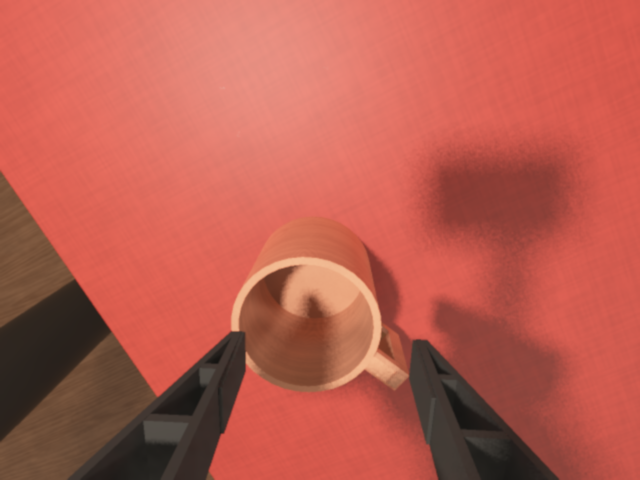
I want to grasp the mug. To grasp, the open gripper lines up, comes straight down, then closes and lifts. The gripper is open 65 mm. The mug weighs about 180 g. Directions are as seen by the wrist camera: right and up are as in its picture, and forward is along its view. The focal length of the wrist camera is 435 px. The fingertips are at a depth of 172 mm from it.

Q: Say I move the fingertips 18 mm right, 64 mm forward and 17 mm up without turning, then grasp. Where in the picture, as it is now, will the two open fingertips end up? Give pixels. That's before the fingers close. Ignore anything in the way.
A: [299, 289] and [419, 294]

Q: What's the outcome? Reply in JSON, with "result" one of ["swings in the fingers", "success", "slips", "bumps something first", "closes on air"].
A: {"result": "success"}
